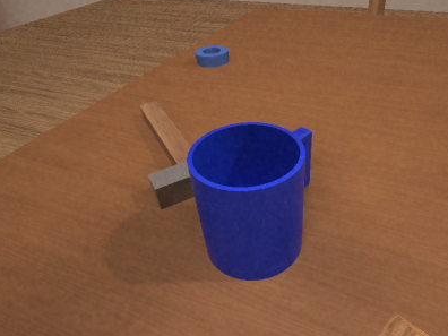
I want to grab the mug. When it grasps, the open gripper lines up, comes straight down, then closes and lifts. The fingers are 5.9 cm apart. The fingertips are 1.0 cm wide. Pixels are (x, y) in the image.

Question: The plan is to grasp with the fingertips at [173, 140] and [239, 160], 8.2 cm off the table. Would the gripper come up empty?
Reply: No.
